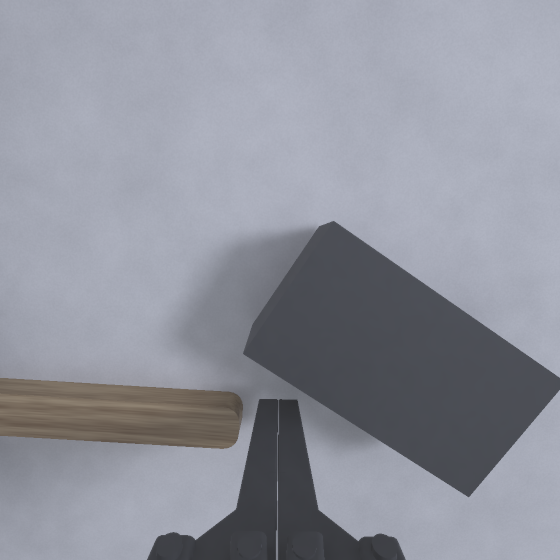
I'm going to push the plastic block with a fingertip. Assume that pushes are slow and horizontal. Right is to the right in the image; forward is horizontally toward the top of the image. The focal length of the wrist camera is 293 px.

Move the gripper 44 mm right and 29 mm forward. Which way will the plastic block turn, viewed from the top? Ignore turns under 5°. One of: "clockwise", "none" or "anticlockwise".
none

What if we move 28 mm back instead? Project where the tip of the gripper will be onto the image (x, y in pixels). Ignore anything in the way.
(278, 482)

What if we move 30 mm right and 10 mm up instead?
(364, 434)
